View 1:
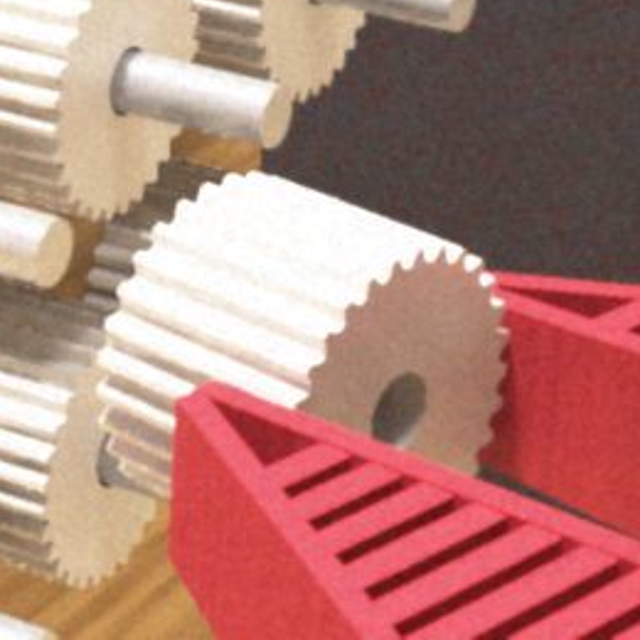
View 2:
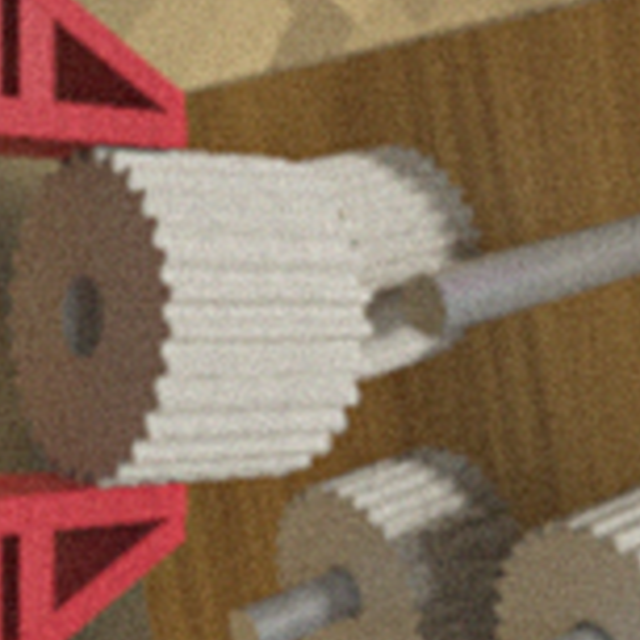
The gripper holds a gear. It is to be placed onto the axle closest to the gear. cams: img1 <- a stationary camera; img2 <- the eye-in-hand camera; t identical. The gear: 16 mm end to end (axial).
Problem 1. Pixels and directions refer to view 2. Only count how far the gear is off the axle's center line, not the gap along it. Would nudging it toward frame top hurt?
Yes

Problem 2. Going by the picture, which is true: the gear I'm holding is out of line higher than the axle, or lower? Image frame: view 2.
higher

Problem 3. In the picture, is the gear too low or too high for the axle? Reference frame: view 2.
It's too high in the picture.

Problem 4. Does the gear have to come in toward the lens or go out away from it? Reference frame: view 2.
in

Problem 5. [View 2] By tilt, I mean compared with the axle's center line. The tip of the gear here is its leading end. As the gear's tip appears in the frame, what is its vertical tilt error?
Tip tilted down
